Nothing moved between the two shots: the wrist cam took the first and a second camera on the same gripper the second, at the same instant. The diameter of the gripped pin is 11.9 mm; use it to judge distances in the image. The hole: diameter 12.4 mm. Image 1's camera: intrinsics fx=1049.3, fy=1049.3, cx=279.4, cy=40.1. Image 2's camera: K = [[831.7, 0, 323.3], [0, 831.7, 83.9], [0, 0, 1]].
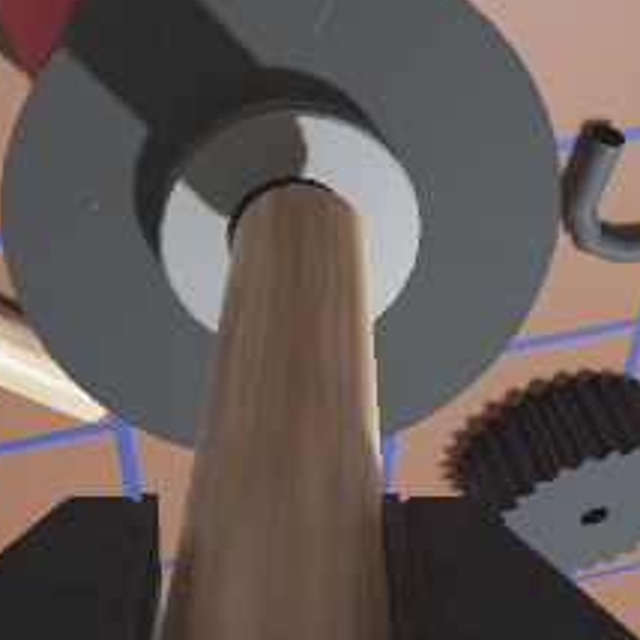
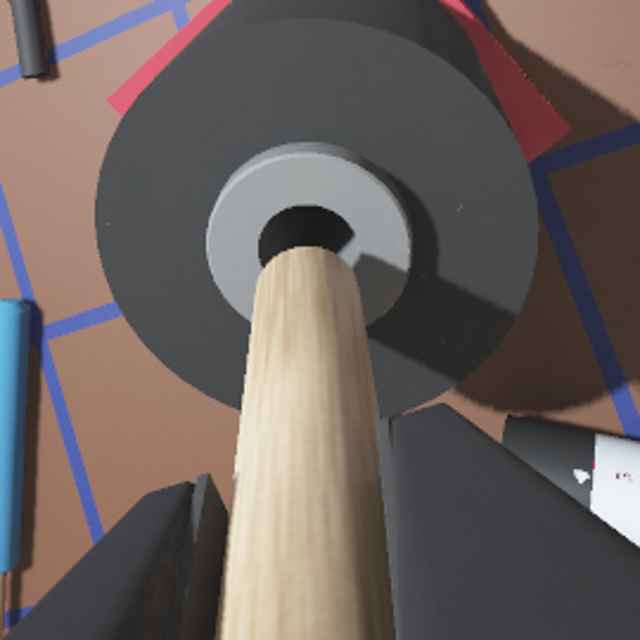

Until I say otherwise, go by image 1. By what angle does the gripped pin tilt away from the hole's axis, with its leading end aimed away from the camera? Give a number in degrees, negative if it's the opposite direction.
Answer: -1
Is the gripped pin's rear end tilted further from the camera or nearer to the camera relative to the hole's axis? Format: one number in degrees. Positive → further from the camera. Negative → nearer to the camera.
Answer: +1
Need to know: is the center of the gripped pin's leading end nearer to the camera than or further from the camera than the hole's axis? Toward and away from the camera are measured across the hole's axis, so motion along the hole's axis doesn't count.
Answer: nearer
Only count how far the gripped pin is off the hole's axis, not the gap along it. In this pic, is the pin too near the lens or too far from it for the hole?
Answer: Too near
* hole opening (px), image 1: (290, 237)
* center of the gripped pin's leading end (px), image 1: (300, 244)
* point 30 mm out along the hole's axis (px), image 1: (326, 431)
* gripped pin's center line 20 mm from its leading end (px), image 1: (292, 381)
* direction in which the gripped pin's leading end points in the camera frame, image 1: [0.05, -0.30, 0.95]
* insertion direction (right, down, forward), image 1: [-0.07, -0.26, 0.96]
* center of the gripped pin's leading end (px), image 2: (307, 295)
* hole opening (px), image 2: (308, 251)
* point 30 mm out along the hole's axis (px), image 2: (278, 412)
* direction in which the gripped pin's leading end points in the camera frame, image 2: [-0.03, -0.19, 0.98]
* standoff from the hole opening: 6 mm
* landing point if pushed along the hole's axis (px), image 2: (311, 268)
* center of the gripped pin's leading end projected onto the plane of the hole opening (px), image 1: (294, 214)
